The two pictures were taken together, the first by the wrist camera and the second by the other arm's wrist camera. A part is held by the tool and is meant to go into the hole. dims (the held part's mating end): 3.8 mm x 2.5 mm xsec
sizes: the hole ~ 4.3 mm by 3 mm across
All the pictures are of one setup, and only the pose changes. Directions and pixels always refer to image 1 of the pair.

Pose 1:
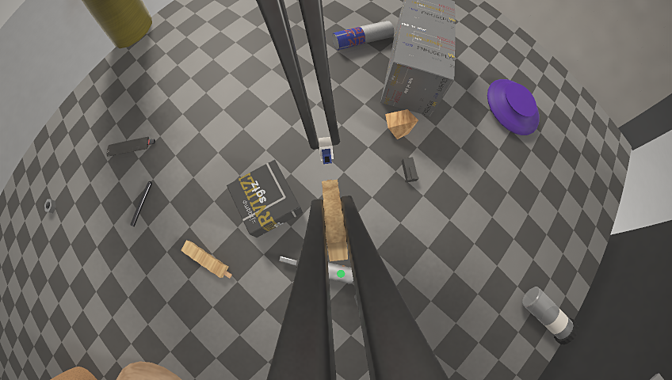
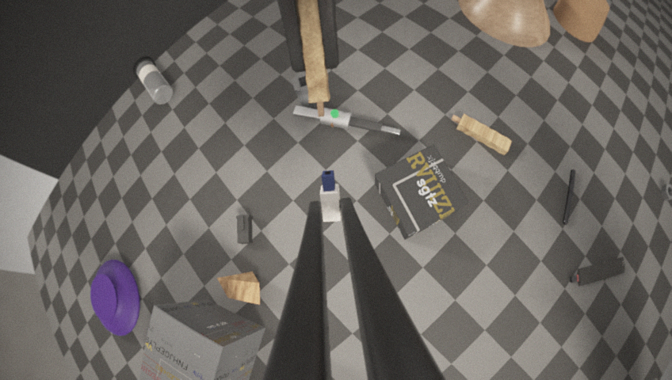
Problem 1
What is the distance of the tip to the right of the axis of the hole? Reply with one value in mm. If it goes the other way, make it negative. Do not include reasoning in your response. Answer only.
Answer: 0.0
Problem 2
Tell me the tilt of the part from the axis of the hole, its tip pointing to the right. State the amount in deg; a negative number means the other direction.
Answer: 0.0

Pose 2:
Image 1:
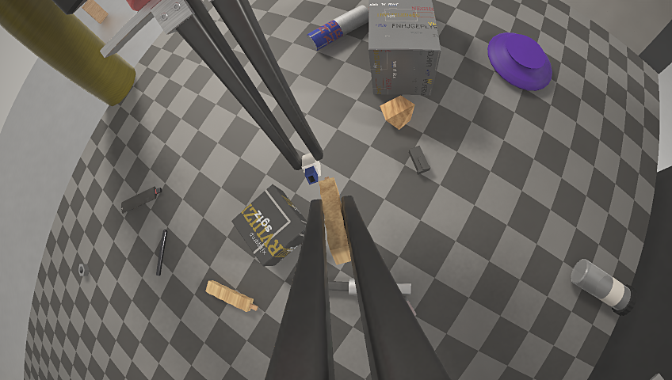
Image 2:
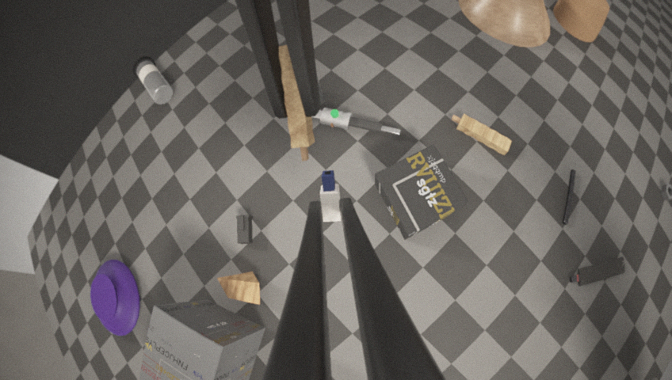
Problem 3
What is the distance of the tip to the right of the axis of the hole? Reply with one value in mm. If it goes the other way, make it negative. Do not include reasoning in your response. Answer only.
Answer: 8.9
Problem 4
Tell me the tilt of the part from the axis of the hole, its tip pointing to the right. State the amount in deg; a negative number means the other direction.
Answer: -3.2

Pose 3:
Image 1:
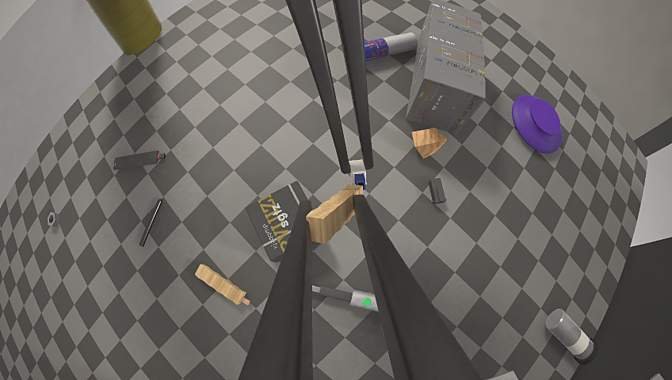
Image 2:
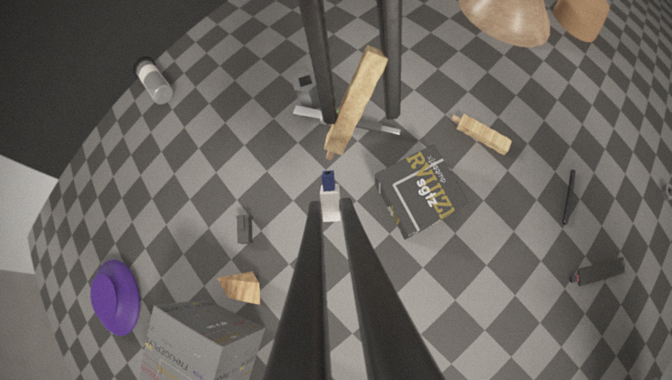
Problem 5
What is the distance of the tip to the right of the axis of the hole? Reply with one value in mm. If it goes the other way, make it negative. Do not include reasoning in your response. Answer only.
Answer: -1.2
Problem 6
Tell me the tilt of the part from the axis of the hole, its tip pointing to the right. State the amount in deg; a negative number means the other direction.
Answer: 23.3

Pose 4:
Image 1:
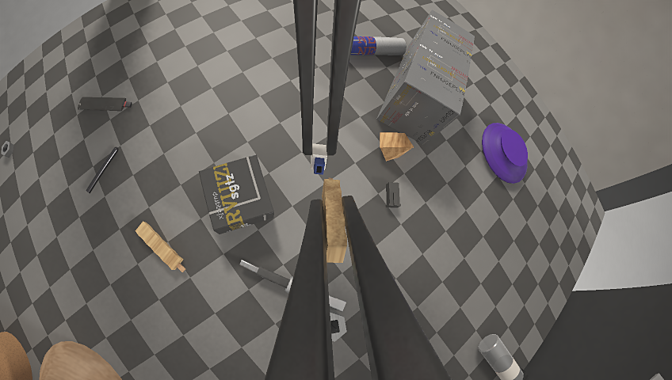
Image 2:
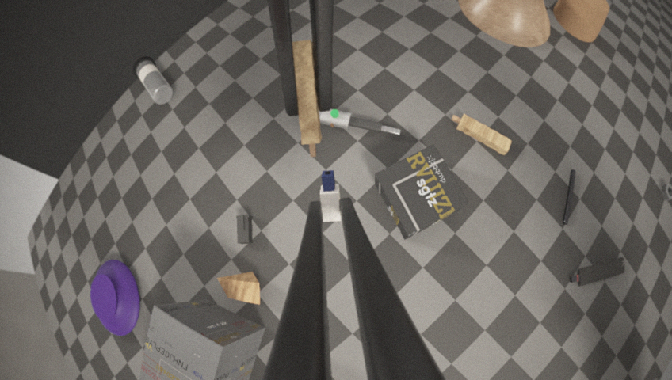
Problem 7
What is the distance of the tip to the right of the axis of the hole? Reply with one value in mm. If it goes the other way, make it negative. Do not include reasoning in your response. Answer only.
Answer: 5.5
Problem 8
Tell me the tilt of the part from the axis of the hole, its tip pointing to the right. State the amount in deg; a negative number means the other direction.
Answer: 1.4
